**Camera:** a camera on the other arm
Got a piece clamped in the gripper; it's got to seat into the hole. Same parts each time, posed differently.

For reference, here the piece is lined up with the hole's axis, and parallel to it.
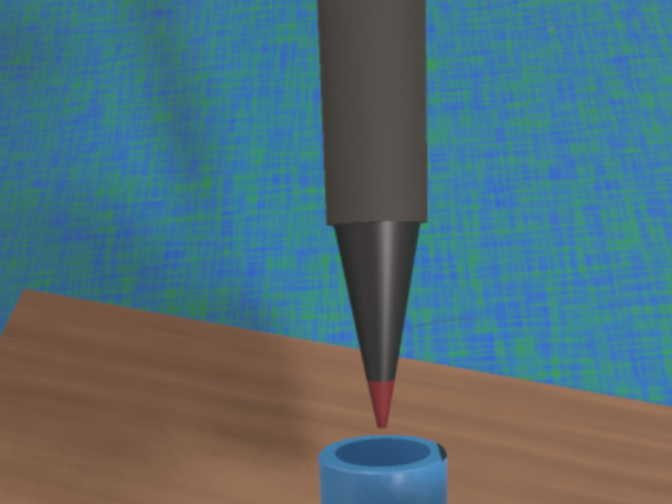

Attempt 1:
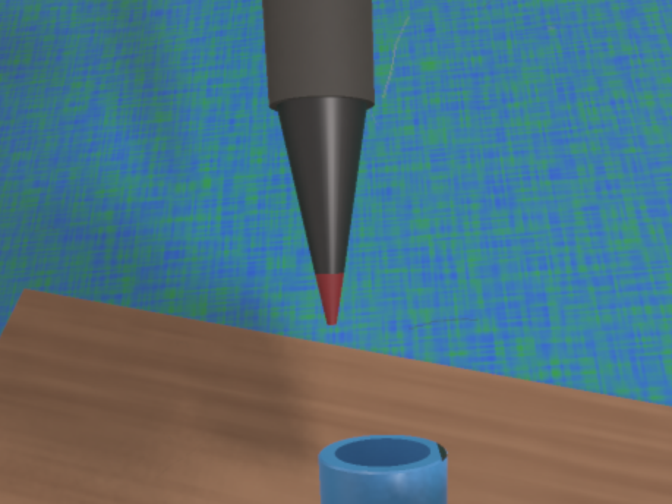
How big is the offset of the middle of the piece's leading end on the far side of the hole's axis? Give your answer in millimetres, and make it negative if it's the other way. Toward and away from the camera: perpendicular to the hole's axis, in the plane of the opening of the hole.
2

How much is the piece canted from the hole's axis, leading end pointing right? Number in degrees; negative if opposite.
0.1
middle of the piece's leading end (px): [331, 324]
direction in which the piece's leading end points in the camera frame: [0.03, 0.97, 0.26]

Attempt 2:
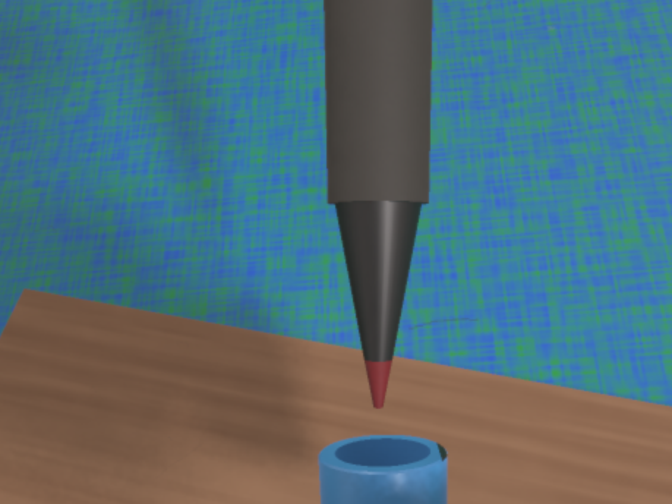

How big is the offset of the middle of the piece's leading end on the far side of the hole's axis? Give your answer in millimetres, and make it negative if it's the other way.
2

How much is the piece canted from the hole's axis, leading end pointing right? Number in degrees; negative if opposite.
-1.4
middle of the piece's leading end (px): [378, 407]
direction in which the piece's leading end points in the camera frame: [0.00, 0.97, 0.25]

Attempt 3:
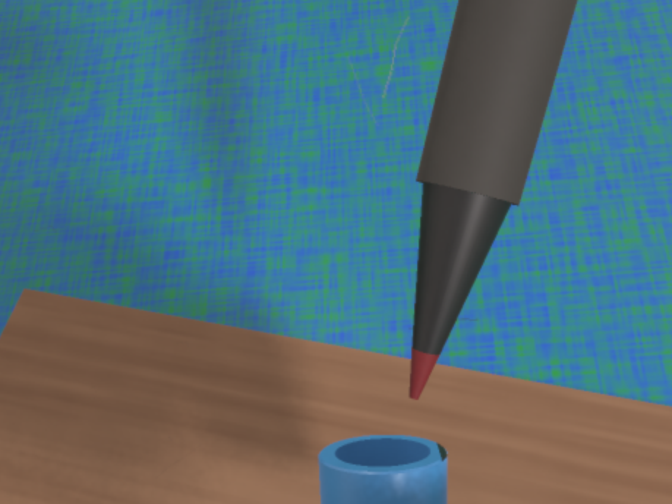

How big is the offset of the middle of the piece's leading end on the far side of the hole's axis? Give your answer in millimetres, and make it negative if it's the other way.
-1

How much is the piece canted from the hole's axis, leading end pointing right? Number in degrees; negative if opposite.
-14.7
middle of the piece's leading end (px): [413, 398]
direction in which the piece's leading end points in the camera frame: [-0.22, 0.93, 0.29]

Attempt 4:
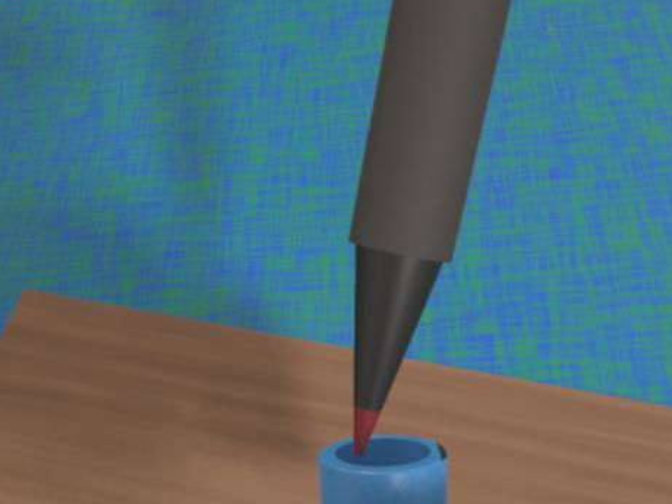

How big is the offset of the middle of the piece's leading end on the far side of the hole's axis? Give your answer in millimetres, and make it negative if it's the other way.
-4

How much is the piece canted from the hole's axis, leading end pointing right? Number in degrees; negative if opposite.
-12.9
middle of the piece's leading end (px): [358, 453]
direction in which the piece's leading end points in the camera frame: [-0.20, 0.94, 0.27]

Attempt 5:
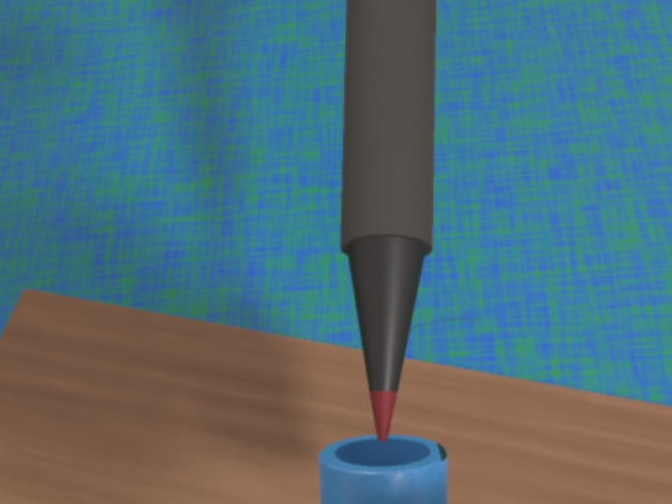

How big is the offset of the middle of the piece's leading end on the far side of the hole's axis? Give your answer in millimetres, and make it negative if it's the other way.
0

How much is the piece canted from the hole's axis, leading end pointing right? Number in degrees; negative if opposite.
-2.6
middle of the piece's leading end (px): [382, 441]
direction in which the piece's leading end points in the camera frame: [-0.02, 1.00, -0.07]

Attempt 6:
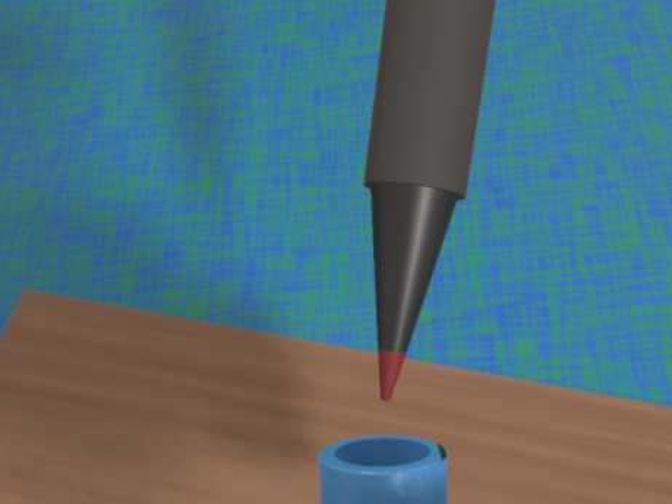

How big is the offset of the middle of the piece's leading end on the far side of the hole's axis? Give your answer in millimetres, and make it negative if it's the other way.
-2

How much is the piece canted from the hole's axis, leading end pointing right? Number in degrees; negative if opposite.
-9.1
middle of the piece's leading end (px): [385, 399]
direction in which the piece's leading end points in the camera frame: [-0.13, 0.97, 0.19]

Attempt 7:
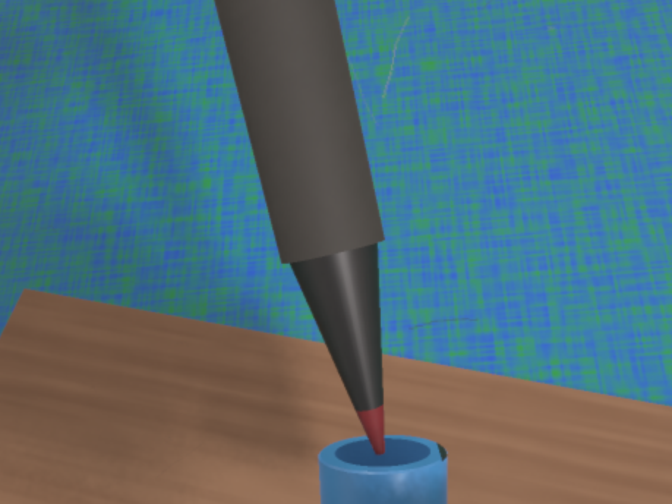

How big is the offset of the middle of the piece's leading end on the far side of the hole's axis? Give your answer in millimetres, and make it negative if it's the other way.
-4

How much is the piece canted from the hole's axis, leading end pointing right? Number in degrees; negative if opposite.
10.9
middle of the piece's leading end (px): [380, 453]
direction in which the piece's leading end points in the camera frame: [0.22, 0.94, 0.28]
